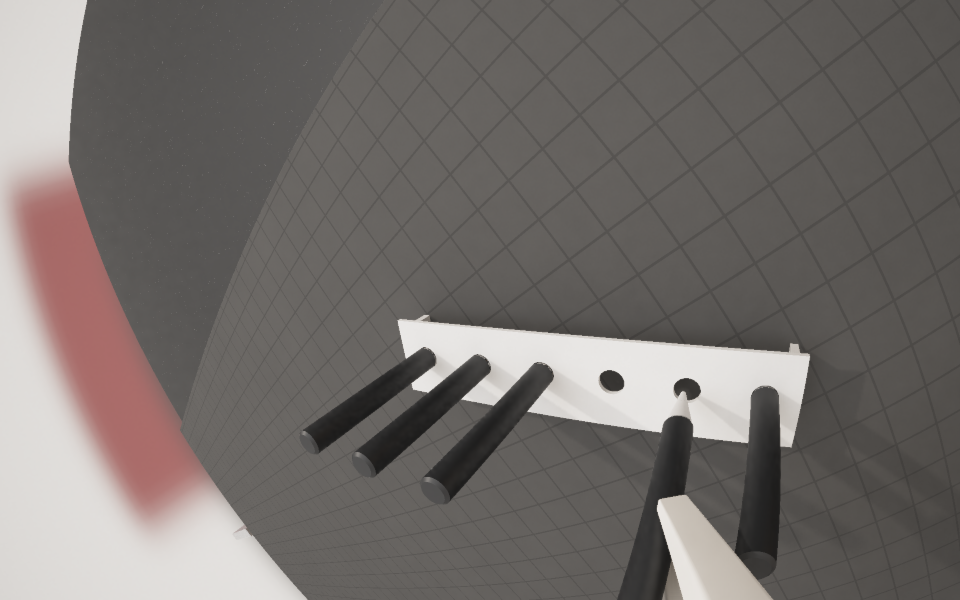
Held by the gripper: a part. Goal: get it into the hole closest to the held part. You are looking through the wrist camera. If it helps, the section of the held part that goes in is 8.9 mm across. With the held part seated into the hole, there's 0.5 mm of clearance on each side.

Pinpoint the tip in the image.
(683, 393)
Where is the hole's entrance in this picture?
(686, 390)
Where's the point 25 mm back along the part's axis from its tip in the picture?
(675, 445)
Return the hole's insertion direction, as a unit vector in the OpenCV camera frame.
[0.51, -0.35, 0.79]
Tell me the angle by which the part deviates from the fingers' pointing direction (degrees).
27
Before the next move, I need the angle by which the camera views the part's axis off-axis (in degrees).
38
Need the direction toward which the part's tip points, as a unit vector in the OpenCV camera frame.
[0.43, -0.46, 0.78]
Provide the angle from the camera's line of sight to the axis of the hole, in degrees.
31
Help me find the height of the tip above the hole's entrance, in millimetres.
3
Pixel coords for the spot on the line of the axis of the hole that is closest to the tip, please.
(685, 395)
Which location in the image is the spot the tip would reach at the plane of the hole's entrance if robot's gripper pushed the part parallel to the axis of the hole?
(684, 388)
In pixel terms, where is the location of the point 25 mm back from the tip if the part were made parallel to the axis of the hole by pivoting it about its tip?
(670, 437)
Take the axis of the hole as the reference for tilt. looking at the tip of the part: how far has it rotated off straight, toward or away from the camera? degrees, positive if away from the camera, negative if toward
-6°
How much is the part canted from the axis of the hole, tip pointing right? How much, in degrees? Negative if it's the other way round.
-5
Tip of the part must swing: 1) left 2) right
2
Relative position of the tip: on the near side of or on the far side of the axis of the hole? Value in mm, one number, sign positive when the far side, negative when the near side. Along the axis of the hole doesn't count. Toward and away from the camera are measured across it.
-1
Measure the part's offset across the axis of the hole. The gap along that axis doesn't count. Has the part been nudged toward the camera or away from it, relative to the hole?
Toward it
